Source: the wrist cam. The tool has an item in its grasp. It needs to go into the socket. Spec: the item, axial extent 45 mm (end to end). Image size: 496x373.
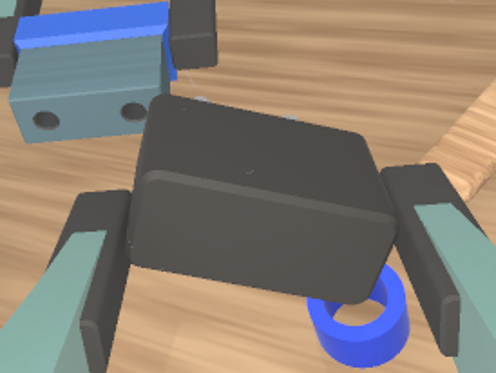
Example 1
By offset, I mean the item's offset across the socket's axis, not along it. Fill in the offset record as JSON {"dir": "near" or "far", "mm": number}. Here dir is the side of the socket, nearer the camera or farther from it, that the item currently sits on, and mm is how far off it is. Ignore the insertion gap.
{"dir": "near", "mm": 5}

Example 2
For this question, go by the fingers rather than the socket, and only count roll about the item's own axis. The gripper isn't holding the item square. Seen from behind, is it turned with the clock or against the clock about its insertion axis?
It's turned with the clock.

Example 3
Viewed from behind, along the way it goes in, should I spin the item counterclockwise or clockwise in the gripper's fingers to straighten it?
counterclockwise

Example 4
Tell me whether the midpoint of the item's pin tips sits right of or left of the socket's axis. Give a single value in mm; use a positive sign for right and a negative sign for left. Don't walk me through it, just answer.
32

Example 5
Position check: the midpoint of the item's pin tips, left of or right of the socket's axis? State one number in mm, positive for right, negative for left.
32

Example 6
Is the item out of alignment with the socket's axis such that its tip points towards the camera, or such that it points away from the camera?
away

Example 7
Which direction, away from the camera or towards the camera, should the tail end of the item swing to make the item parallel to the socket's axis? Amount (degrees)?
away, 15 deg

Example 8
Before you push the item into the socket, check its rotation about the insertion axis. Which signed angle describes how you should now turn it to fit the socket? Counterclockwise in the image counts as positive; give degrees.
+20°

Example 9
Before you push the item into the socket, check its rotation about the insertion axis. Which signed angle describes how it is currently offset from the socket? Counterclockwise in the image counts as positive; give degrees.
-20°

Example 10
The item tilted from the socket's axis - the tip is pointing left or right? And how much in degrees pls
right, 1 deg
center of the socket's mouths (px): (89,116)
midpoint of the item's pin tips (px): (244,113)
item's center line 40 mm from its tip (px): (258,227)
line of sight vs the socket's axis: 43 deg
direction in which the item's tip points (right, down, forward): [0.01, -0.52, 0.86]
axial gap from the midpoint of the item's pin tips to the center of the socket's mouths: 2 mm
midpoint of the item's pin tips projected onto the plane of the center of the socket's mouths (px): (244,106)
